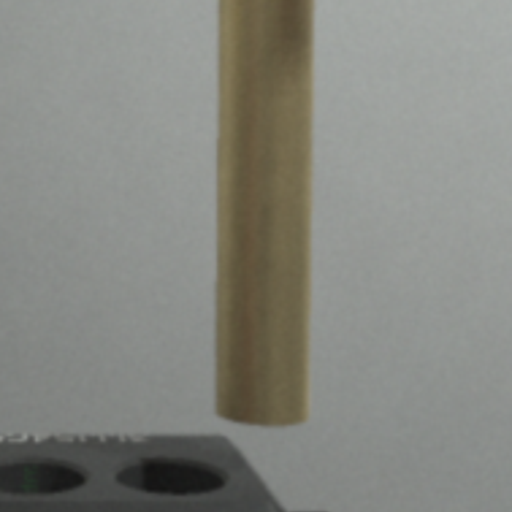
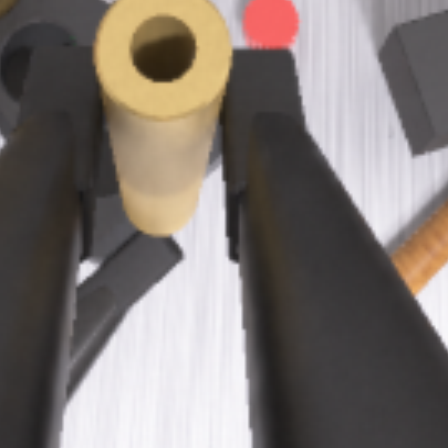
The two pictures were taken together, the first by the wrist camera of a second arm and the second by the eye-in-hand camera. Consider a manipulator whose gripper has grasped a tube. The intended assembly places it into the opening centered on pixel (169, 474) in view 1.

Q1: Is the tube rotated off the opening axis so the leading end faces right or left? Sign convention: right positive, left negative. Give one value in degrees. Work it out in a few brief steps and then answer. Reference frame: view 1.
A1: Leading end at [261, 414]
50 mm back along its center line: [266, 19]
If it were straight, that would be at [266, 19]
The difference has a component of 0.0 px right
At about 8.2 px/mm, that's 0.0 / 8.2 = 0.0 mm
Its back end leans asin(0.0 / 50) = 0° that way
Answer: 0

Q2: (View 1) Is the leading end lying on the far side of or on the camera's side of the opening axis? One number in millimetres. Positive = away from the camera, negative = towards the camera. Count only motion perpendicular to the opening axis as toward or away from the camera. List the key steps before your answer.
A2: Leading end at [261, 414], opening at [169, 474]
Gap along the axis ≈ 7.0 mm
Pushed straight in, it lands at [260, 468]
Its miss has a component of 12.3 px away from the camera
Scale that way ≈ 2.46 px/mm
Offset = 12.3 / 2.46 = 5.0 mm
Answer: +5.0

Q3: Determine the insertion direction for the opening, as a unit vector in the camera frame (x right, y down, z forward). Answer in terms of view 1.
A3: [0.00, 1.00, 0.04]

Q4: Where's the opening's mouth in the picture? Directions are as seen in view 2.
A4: [101, 147]

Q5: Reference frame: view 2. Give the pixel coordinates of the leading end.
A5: [160, 193]

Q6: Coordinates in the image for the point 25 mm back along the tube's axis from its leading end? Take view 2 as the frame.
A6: [161, 169]

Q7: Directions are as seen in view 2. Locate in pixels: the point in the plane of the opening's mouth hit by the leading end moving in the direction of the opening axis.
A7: [160, 199]
